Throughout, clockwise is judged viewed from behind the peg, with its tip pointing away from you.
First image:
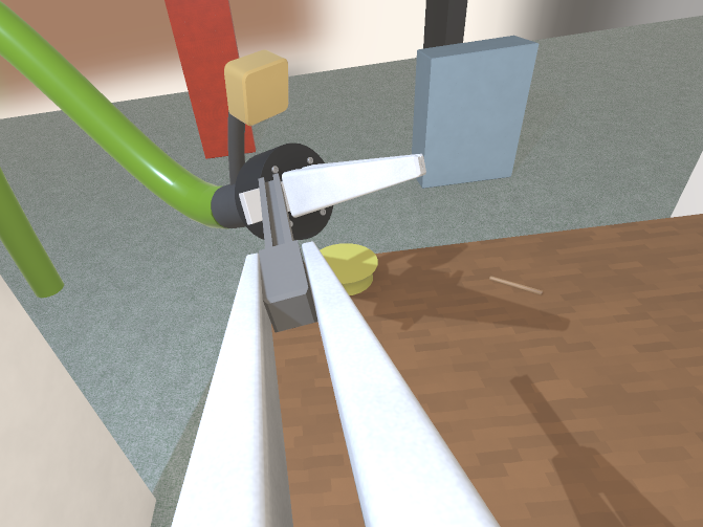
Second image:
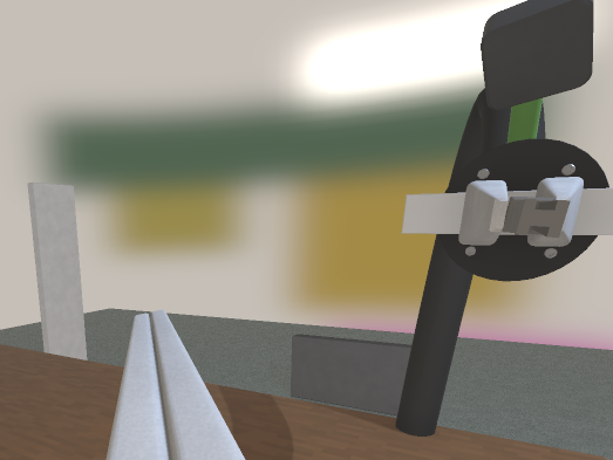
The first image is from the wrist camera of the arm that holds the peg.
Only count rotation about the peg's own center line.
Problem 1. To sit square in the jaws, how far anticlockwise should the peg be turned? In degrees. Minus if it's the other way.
-4
